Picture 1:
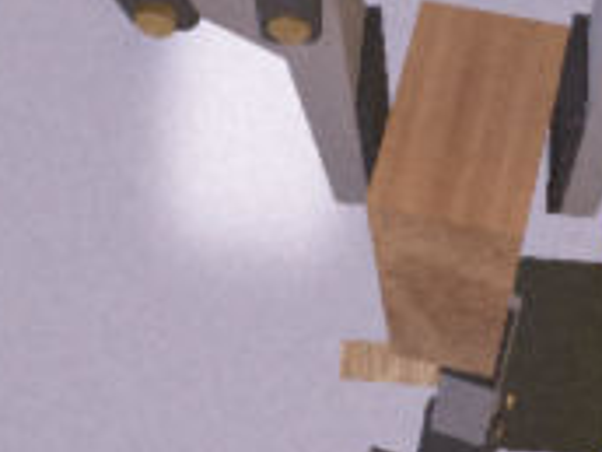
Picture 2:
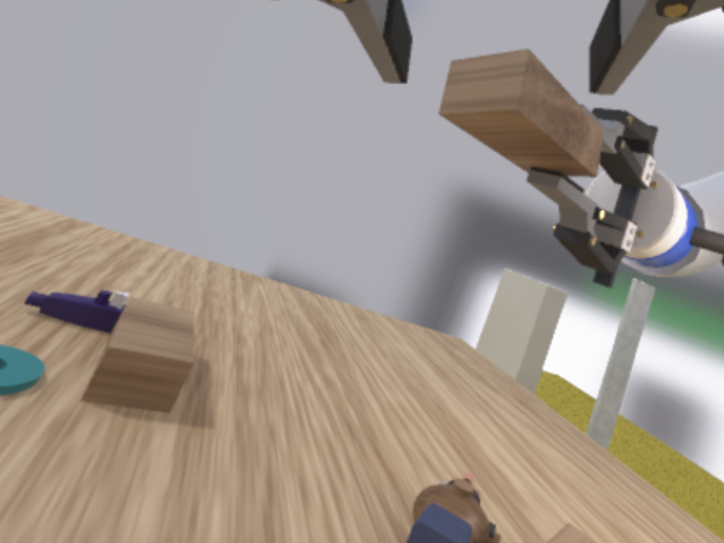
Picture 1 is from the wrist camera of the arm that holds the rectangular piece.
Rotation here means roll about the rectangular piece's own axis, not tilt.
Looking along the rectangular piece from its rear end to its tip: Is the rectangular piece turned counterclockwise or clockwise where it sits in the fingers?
clockwise

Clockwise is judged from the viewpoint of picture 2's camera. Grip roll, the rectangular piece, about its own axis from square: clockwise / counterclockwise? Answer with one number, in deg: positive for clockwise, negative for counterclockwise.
-9

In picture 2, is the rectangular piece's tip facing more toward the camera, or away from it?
toward

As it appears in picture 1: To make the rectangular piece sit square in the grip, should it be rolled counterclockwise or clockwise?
counterclockwise

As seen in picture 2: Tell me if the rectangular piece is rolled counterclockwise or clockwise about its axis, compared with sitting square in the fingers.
counterclockwise
